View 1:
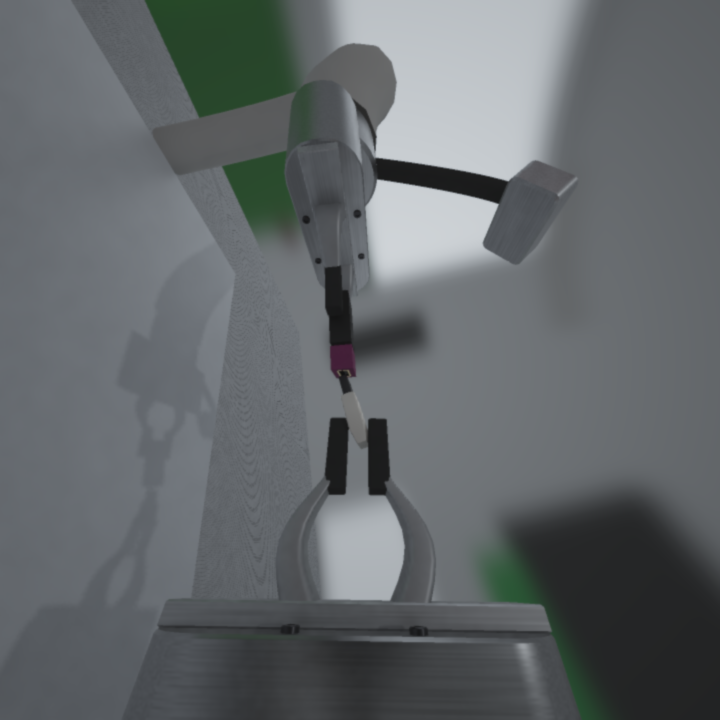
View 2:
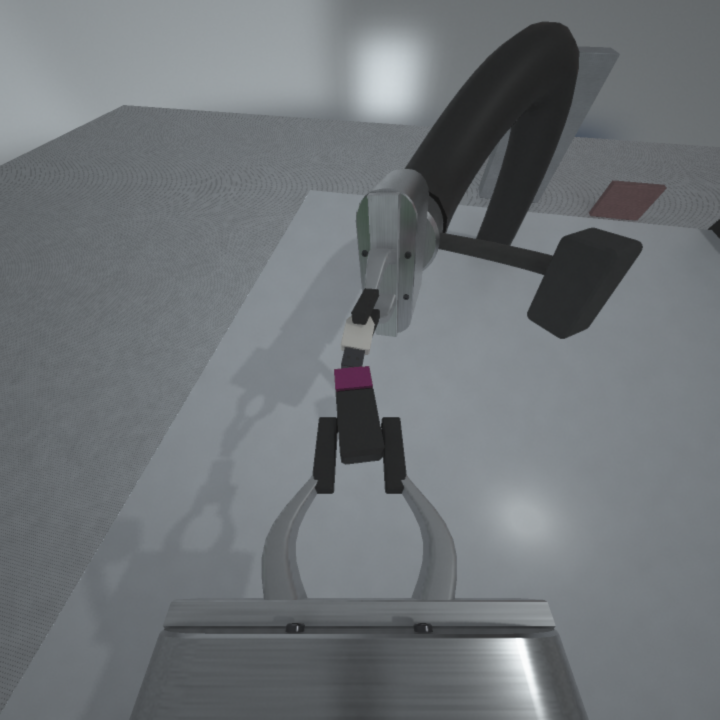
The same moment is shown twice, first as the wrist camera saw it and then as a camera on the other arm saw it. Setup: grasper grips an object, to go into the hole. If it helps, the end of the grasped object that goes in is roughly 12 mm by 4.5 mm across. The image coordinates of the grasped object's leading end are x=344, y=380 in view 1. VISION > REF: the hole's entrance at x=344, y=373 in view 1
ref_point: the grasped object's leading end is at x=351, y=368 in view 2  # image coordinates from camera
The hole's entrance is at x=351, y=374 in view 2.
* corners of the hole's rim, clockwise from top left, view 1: x=338, y=370, x=347, y=370, x=349, y=375, x=341, y=376
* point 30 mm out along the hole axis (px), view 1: x=347, y=429
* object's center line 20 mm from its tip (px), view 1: x=354, y=413
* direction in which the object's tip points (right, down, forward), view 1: [-0.28, -0.79, 0.55]
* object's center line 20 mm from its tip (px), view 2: x=357, y=338
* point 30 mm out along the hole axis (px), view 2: x=347, y=336
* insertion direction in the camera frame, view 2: [0.12, 0.75, -0.65]
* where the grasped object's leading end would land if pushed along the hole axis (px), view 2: x=351, y=374
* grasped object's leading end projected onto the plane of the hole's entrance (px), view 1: x=344, y=373

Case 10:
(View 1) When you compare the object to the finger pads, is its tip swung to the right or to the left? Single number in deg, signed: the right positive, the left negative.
-17

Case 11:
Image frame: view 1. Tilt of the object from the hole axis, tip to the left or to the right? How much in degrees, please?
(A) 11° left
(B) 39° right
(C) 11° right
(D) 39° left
A

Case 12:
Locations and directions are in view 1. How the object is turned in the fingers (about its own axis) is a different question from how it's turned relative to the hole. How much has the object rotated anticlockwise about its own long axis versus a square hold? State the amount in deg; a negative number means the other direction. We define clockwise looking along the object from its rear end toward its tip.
11

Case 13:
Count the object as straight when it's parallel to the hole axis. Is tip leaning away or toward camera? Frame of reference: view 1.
away

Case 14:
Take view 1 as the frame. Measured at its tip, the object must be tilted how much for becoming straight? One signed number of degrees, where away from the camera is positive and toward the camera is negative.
-18°

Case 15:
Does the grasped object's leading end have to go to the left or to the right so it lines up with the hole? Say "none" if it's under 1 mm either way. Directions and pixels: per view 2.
none
